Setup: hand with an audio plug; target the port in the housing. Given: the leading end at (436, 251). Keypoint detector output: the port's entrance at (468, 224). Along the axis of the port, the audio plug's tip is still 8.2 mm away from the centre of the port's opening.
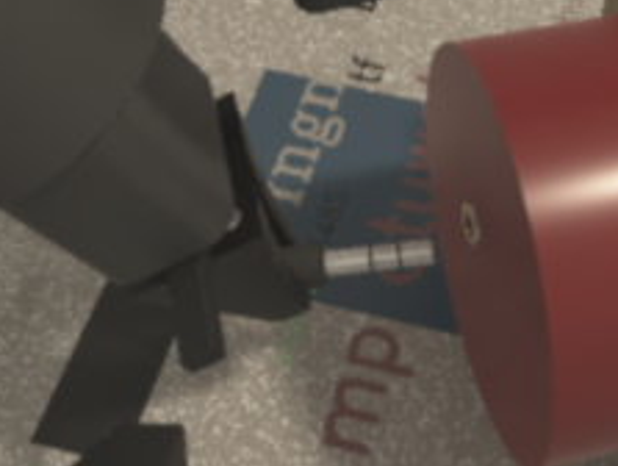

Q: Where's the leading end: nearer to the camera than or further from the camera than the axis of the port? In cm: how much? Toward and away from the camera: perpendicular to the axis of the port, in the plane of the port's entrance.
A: Hard to tell from this view: probably between 0.10 cm further and 1.50 cm further. A closer look or another angle would help.
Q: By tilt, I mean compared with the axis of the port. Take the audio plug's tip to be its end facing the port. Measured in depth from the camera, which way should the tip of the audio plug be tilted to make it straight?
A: Away from the camera
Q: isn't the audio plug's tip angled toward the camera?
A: yes
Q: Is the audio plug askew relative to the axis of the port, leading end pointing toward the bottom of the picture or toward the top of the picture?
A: Down
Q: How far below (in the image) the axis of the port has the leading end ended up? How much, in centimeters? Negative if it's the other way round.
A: +0.51
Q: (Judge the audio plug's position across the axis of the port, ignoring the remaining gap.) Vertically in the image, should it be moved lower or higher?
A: Higher
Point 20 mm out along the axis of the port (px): (393, 239)
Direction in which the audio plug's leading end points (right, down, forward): [0.99, -0.13, -0.07]
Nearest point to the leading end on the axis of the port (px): (437, 230)
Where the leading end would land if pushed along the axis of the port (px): (466, 245)
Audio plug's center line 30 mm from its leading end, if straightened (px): (323, 273)
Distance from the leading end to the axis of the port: 0.96 cm
